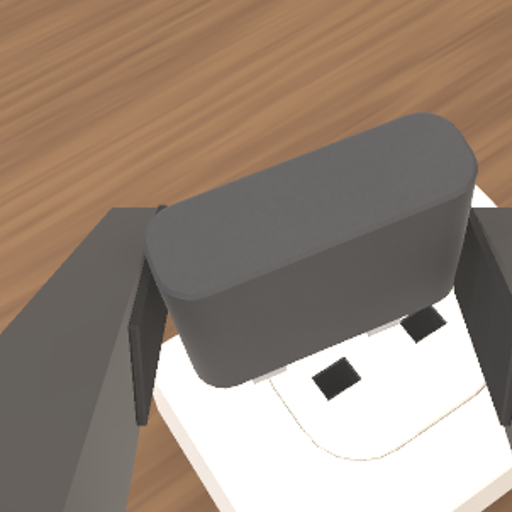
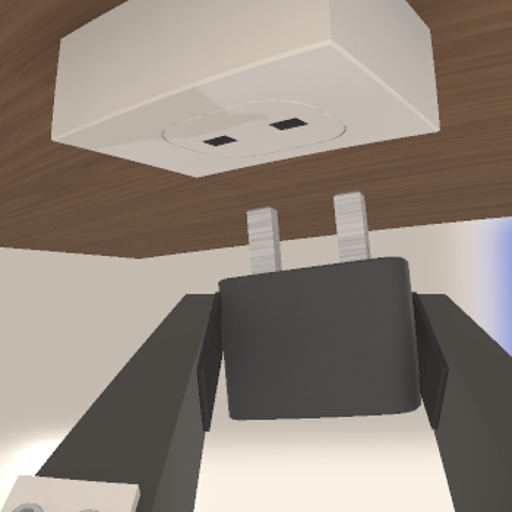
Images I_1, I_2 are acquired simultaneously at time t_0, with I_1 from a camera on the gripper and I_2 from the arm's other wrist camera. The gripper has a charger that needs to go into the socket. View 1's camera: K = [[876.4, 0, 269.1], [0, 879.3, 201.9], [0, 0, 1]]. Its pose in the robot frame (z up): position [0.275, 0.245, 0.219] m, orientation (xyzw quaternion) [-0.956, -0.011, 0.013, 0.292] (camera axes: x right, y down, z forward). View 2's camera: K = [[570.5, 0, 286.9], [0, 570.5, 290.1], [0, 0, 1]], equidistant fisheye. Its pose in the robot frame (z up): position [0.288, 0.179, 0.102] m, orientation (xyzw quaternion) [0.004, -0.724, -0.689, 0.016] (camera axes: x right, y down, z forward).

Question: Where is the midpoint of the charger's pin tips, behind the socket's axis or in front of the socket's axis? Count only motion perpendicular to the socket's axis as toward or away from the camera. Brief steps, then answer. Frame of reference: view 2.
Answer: View 2: tip at (304, 201), socket at (252, 132)
View 1: tip at (323, 345), socket at (380, 349)
Let g be the gap along the axis, d the offset away from view 2's camera, and s the offset to the right in view 2
s ≈ 12.4 mm
In view 2 it looks 16.4 mm out along the axis: 0.95 g + 0.32 d - 0.01 s = 16.4
In view 1 it looks -1.4 mm out along the axis: 0.42 g + 0.88 d - 0.22 s = -1.4
Solving: g = 20.1 mm, d = -8.1 mm
=> In front

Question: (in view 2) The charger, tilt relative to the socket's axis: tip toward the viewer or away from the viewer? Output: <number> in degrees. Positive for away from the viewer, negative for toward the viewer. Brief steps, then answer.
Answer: If it were straight, the charger would be seen about 78° from end-on
It's seen about 76° from end-on
Its rear end leans 78 - 76 = 2° toward the viewer, so its tip points away from the viewer
=> 2

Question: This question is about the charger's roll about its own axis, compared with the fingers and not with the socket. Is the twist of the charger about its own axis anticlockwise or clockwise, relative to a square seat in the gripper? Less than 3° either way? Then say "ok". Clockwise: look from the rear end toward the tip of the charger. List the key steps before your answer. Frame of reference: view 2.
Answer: Across its tip, its midline runs from (250, 211) to (361, 192)
Square in the fingers, that would run from (244, 206) to (363, 197)
So it's rolled about 22° anticlockwise
=> Anticlockwise

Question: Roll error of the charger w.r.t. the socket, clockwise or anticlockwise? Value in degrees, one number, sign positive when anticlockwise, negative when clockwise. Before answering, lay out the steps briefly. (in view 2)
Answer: Across its tip, its midline runs from (250, 211) to (361, 192)
Matched to the socket, that would run from (256, 213) to (357, 189)
So it's rolled about 12° clockwise
=> -12

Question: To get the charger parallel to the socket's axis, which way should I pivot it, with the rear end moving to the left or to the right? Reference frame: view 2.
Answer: Left

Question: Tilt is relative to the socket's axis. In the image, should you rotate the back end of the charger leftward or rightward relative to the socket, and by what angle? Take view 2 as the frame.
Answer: Leftward, 4°
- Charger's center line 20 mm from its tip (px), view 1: (319, 297)
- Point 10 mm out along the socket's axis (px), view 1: (384, 328)
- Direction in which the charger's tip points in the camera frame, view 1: [0.09, 0.52, 0.85]
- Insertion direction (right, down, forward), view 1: [0.02, 0.56, 0.83]
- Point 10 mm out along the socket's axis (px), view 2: (253, 169)
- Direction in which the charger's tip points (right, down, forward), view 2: [-0.09, -0.99, 0.09]
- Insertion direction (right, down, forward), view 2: [-0.02, -1.00, 0.05]
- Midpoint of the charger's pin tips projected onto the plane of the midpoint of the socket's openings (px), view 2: (302, 121)
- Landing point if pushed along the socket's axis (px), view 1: (320, 388)

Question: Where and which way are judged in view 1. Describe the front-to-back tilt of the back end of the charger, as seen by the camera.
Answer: Leaning toward the camera

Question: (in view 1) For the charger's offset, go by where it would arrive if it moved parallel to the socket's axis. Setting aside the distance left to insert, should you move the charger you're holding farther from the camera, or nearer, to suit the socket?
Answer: Farther

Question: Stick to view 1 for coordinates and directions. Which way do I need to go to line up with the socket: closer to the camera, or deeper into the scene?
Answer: Deeper into the scene.
